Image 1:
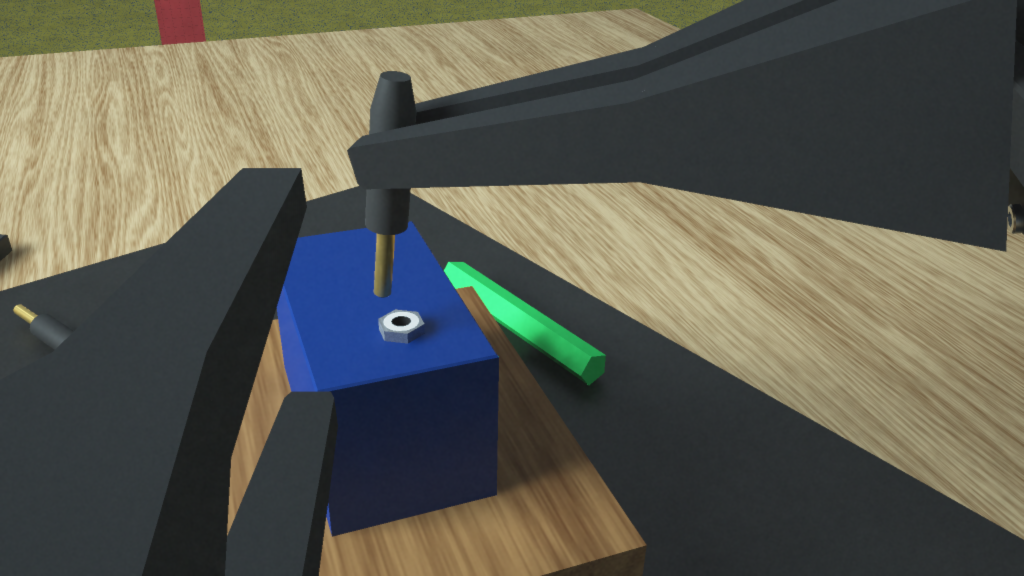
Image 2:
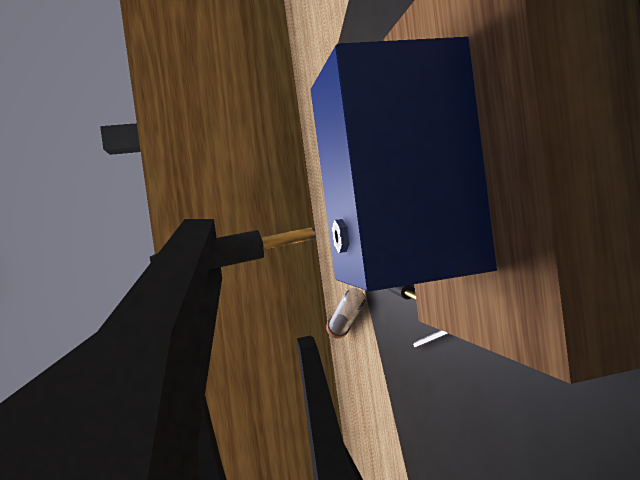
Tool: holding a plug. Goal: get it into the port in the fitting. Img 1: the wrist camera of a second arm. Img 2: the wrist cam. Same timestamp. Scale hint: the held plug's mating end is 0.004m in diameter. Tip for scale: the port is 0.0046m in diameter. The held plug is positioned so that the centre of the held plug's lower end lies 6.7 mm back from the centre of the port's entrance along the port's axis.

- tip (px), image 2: (313, 233)

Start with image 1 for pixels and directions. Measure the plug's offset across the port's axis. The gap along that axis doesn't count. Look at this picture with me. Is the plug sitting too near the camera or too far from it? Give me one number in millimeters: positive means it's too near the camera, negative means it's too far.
-1.2 mm

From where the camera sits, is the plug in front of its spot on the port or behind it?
behind
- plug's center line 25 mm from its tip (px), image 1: (388, 195)
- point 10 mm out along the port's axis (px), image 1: (399, 283)
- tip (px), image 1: (382, 294)
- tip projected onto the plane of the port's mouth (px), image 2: (333, 230)
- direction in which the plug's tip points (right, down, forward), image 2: [0.94, -0.20, 0.28]

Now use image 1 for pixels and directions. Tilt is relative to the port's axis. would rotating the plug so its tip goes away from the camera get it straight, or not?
no

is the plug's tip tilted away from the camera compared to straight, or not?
yes
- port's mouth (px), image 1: (401, 321)

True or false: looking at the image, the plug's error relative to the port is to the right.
False
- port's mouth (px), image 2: (336, 236)
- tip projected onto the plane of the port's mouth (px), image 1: (383, 319)

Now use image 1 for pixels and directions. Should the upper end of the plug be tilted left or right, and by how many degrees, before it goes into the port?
Left, 6 degrees
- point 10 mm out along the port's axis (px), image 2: (306, 240)

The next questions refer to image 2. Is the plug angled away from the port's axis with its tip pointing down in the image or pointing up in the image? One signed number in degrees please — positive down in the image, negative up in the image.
-4
